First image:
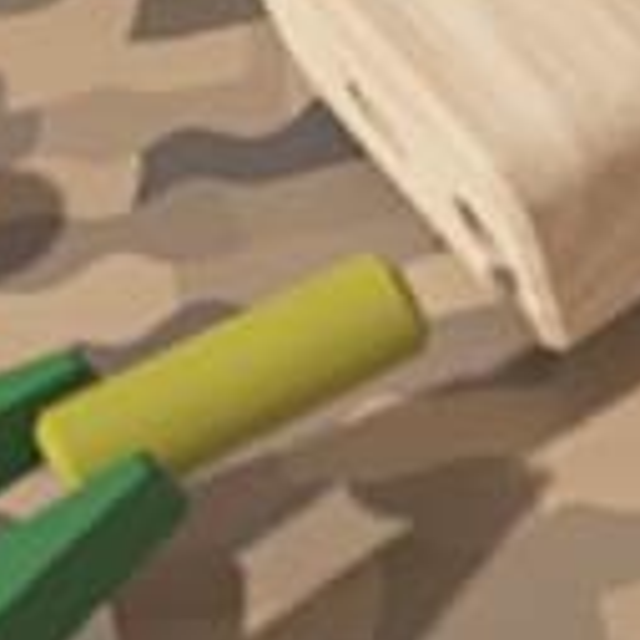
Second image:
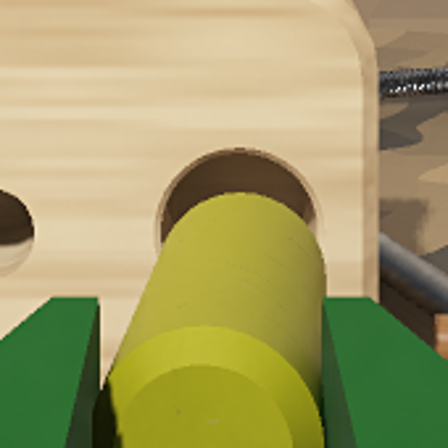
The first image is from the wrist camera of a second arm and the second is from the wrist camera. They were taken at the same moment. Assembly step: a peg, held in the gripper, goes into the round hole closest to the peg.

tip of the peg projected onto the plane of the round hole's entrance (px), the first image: (486, 247)
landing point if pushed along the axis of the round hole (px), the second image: (240, 233)
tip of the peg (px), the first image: (409, 296)
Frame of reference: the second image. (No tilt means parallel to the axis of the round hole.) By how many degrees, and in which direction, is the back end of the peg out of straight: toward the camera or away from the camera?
4°, toward the camera
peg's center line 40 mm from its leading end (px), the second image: (213, 409)
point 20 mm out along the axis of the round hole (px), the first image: (366, 323)
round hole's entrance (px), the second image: (239, 233)
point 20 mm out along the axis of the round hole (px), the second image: (243, 297)
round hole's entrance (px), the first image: (486, 246)
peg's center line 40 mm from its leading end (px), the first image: (135, 436)
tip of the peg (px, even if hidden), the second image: (242, 273)
